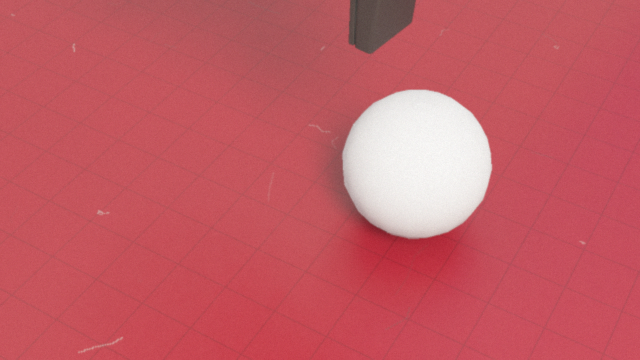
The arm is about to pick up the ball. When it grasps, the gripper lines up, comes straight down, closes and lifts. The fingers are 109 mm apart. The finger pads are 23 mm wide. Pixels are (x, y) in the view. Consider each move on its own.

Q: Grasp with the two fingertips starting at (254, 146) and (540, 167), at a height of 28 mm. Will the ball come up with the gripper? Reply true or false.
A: true

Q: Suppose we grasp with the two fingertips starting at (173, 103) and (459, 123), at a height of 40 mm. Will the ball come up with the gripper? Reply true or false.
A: false

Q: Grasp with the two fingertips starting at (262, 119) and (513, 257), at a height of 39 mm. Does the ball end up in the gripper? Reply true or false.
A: false

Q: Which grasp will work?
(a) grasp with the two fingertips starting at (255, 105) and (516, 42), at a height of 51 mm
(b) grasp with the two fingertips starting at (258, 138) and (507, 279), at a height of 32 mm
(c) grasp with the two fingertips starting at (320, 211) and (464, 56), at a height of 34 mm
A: (c)

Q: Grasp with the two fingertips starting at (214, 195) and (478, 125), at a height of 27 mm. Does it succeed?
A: Yes.
